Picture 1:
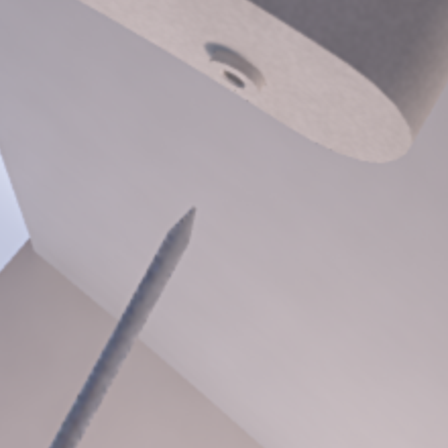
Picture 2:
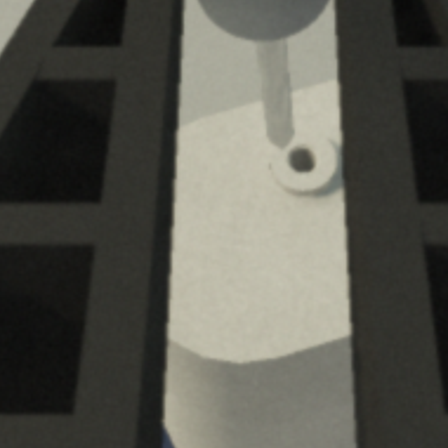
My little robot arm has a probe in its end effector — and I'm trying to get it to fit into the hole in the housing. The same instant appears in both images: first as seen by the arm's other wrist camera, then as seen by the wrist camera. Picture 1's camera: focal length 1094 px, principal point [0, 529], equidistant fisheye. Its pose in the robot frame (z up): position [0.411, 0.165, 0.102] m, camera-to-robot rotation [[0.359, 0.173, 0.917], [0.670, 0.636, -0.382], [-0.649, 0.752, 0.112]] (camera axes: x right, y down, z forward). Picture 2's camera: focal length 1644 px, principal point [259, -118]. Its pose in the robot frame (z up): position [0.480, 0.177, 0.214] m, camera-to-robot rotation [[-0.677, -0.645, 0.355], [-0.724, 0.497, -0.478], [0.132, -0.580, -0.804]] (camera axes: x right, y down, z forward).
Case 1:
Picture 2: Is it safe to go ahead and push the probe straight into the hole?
No. Tilt the probe's tail end 4° away from the viewer, pivoting on its tip. Move the probe 2 mm to the right and 6 mm away from the viewer. Then push it straight in.
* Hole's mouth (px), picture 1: [232, 79]
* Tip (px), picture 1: [194, 207]
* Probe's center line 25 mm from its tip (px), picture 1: [85, 406]
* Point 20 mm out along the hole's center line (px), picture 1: [145, 219]
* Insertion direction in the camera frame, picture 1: [0.52, -0.84, -0.12]
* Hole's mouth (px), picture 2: [303, 159]
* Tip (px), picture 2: [282, 147]
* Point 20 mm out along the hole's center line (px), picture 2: [304, 73]
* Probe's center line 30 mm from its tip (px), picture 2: [267, 12]
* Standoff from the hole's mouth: 17 mm
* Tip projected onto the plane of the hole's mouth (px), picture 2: [282, 215]
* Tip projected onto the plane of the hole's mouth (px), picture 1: [270, 85]

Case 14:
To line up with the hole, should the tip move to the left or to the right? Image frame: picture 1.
Left

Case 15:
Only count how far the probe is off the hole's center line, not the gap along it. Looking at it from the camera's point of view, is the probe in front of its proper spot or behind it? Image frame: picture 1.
front

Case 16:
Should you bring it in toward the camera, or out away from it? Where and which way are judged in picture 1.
Out away from it
